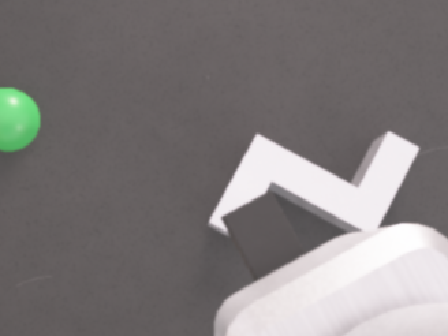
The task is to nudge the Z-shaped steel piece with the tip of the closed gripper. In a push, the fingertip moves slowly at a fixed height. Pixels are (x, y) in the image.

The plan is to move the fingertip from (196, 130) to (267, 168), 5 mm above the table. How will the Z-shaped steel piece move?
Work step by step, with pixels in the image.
In the image, it goes mostly right.
The center of mass is at (309, 187).
The push's line passes through the center of mass.
Pushing right, through the center of mass, slides it with almost no turn.
Answer: It slides along with almost no turn.
